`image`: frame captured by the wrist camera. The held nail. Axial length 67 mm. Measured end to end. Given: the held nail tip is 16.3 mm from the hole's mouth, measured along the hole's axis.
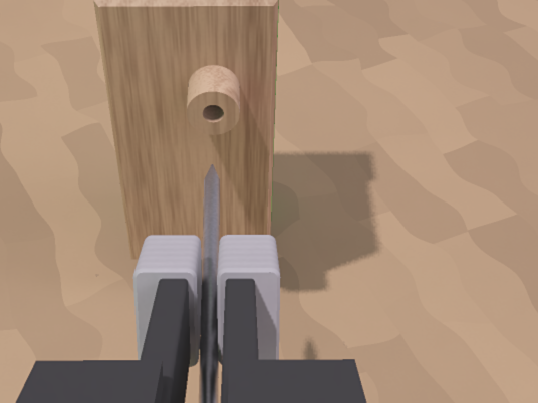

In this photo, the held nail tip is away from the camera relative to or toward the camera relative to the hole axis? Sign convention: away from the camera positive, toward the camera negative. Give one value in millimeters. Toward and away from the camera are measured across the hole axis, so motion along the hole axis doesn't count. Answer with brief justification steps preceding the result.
Leading end at (212, 165), hole at (213, 113)
Gap along the axis ≈ 16.3 mm
Pushed straight in, it lands at (213, 116)
Its miss has a component of 2.4 px away from the camera
Scale that way ≈ 3.79 px/mm
Offset = 2.4 / 3.79 = 0.6 mm
Answer: +0.6
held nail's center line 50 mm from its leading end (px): (208, 367)
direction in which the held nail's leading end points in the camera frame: [-0.01, -0.74, 0.67]
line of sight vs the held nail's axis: 41 degrees
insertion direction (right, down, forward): [-0.01, -0.74, 0.67]
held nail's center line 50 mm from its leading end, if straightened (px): (207, 366)
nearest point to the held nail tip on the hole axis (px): (211, 162)
